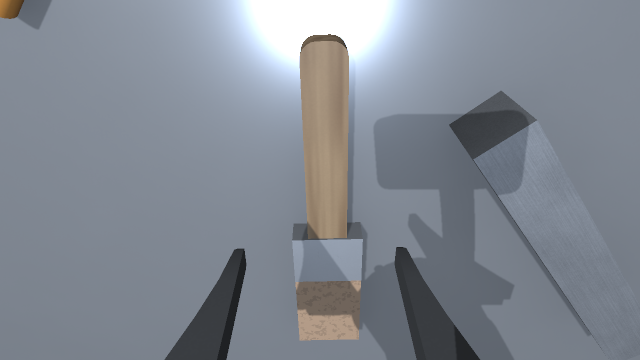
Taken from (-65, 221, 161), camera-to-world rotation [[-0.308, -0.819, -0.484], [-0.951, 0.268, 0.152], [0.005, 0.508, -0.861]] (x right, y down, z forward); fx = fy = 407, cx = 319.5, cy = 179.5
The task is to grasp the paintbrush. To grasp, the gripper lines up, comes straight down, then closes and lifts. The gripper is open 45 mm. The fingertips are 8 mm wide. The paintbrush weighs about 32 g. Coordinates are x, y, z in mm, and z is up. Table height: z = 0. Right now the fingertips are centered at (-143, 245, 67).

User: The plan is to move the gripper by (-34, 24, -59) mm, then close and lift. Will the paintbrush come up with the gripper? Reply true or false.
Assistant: false

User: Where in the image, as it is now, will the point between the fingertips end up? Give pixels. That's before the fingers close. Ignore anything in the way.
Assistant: (293, 237)

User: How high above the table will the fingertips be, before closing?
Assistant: 8 mm

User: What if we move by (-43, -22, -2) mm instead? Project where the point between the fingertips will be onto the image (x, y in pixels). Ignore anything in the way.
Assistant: (418, 327)

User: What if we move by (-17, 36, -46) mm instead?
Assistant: (252, 233)

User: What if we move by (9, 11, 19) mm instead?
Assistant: (267, 291)

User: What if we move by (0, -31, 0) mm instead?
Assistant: (422, 229)
